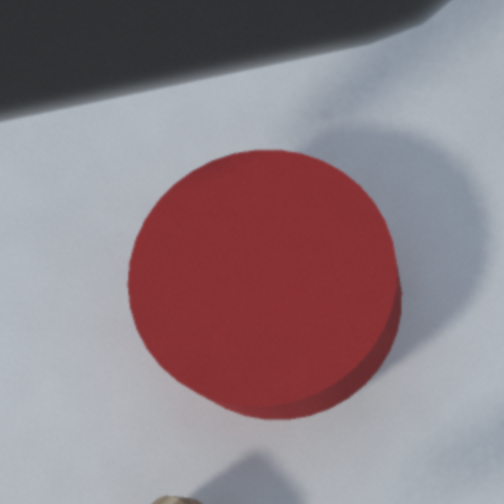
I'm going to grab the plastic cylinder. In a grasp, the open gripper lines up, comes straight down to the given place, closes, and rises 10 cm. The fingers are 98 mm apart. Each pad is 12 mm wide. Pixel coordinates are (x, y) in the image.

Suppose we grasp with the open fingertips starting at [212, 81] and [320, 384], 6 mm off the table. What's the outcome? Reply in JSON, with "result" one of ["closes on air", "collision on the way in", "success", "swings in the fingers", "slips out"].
{"result": "collision on the way in"}
